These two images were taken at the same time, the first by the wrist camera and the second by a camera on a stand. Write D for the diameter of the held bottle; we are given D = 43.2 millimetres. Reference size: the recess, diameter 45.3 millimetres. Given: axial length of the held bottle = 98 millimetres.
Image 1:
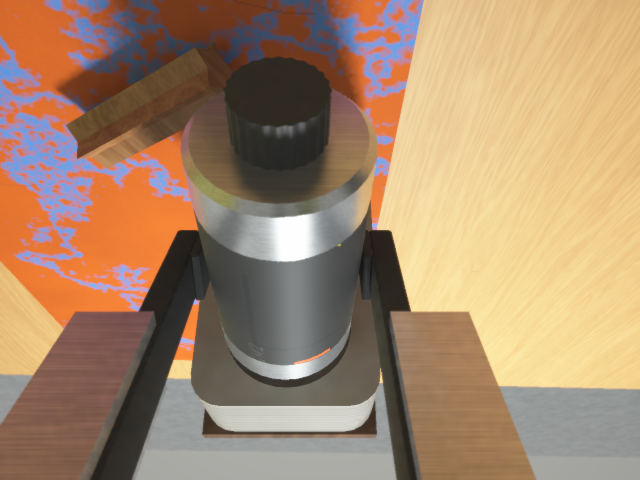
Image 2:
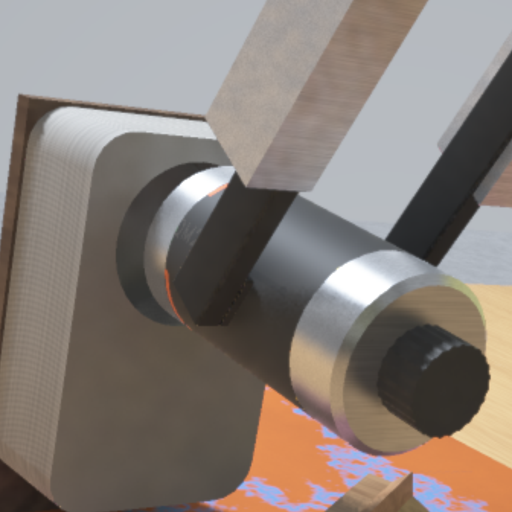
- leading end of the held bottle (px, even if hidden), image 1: [287, 321]
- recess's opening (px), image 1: [288, 325]
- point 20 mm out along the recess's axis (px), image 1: [285, 301]
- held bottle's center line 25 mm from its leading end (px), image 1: [285, 283]
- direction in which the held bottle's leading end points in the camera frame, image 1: [-0.03, 0.59, 0.81]
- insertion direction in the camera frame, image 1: [0.00, 0.52, 0.85]
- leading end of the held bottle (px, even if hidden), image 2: [214, 244]
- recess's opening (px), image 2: [190, 245]
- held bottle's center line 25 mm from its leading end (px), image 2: [265, 275]
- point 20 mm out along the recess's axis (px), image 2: [232, 264]
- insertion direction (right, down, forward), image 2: [-0.63, -0.30, 0.71]
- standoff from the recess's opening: 10.8 mm
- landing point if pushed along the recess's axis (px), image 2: [192, 234]
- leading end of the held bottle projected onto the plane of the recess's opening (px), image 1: [288, 333]
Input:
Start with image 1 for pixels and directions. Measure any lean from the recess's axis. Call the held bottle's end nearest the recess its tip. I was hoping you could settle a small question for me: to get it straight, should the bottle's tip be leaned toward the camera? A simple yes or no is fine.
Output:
No
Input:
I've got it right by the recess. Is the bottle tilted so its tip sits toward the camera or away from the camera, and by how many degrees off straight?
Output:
Tip toward the camera, 4°
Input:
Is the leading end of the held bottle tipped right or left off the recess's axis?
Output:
left
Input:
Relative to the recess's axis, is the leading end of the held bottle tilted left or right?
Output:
left
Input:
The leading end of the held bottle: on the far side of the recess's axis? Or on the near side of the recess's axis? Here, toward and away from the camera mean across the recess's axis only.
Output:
near side
